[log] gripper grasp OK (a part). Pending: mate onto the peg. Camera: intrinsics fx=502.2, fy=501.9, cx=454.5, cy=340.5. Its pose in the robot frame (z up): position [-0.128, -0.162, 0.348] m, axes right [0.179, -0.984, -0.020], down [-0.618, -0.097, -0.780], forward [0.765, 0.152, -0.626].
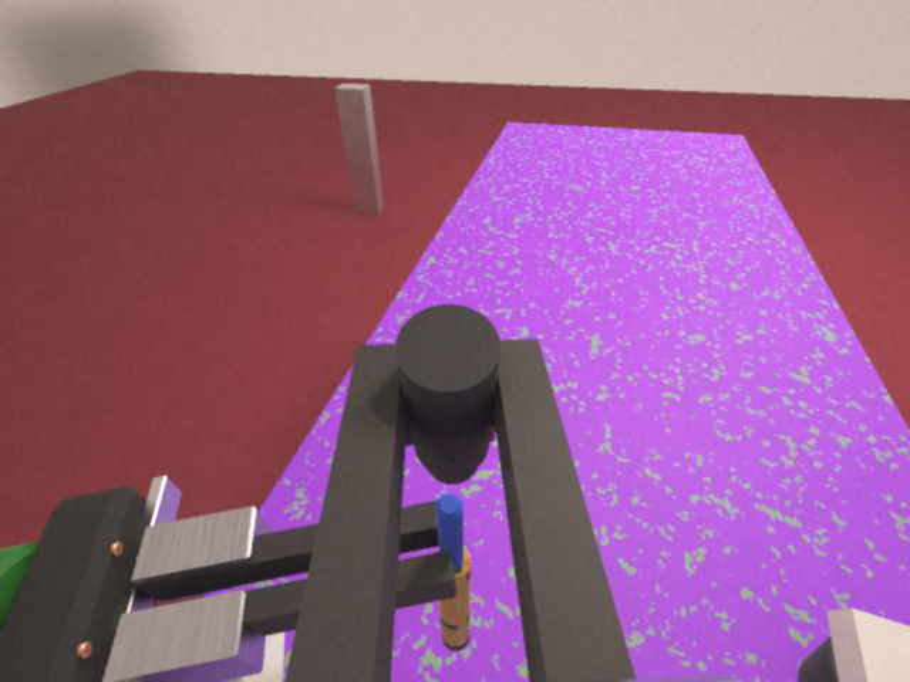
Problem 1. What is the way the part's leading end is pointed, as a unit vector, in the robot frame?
[0.28, 0.06, -0.96]
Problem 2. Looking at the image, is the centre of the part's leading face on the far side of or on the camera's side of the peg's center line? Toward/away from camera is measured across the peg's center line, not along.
far side
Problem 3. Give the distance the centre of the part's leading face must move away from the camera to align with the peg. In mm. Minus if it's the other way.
-1
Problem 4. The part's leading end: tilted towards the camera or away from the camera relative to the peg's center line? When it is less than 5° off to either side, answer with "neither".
away
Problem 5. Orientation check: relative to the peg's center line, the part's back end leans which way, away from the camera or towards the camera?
towards
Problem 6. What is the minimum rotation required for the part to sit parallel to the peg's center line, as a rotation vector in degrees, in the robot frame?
[-2, 10, 0]
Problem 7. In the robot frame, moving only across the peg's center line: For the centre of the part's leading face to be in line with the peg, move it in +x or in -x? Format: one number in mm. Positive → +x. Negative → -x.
-1
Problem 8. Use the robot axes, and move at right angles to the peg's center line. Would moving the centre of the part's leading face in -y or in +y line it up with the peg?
+y
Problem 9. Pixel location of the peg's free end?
[449, 504]
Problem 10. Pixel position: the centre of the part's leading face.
[452, 457]
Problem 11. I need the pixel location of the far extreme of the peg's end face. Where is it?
[448, 495]
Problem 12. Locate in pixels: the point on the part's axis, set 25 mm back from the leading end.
[450, 422]
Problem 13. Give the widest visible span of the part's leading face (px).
55
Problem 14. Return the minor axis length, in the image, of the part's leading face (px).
52
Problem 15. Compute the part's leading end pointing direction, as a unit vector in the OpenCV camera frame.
[0.01, 0.56, 0.83]
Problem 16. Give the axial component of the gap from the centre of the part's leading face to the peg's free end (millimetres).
28
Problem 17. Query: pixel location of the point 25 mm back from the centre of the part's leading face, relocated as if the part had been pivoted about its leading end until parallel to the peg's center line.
[450, 407]
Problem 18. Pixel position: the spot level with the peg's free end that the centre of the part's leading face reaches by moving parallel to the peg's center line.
[453, 501]
